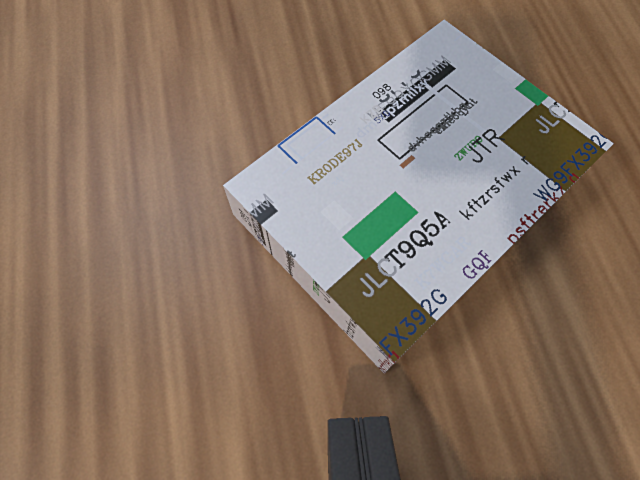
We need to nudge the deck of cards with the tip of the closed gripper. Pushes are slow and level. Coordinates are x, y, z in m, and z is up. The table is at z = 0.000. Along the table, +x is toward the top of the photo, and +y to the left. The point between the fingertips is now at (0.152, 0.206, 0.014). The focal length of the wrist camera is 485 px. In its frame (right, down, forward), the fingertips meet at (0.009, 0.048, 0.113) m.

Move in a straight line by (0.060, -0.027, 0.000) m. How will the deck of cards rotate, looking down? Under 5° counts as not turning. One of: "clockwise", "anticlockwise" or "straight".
anticlockwise

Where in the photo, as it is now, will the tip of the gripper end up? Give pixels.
(445, 212)

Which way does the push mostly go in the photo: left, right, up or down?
up

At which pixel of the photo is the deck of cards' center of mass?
(416, 180)

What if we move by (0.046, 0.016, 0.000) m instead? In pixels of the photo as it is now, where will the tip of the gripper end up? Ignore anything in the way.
(294, 259)
